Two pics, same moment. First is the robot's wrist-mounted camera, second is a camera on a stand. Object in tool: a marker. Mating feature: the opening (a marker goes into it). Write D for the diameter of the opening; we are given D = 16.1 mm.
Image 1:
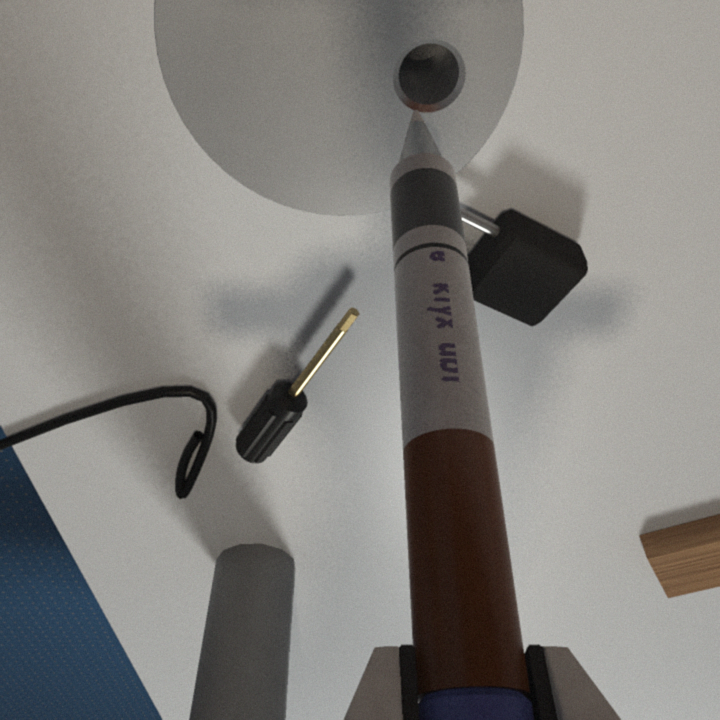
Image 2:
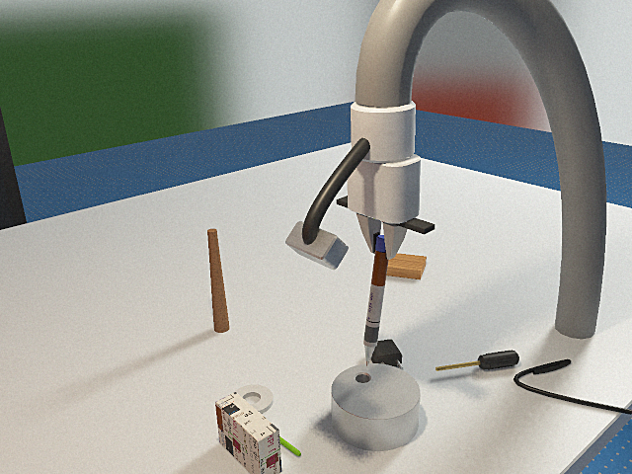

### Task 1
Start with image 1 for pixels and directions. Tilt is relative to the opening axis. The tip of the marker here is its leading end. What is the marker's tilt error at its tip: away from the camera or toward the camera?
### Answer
The tip is off by 9° toward the camera.
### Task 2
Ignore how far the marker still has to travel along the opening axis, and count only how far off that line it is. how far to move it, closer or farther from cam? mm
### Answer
closer, 1 mm
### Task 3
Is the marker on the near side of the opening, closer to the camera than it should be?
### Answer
No
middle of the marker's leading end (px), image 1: [415, 112]
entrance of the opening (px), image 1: [429, 77]
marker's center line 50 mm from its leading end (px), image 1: [429, 254]
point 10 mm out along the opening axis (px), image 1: [432, 92]
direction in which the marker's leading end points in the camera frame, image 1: [-0.01, -0.80, 0.60]
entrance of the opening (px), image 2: [362, 377]
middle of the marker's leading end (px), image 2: [367, 365]
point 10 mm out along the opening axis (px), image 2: [362, 370]
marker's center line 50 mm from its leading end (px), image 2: [372, 323]
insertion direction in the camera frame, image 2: [0.02, 0.92, 0.38]
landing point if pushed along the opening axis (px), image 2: [367, 378]
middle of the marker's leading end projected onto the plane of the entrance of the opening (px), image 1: [412, 86]
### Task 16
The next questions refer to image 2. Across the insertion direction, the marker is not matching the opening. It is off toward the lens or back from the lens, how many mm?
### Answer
Toward the lens, 1 mm.
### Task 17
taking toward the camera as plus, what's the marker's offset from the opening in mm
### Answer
+1 mm
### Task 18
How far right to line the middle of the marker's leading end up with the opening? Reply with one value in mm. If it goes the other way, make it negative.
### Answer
-5
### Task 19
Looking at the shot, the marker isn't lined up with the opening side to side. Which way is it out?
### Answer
Right
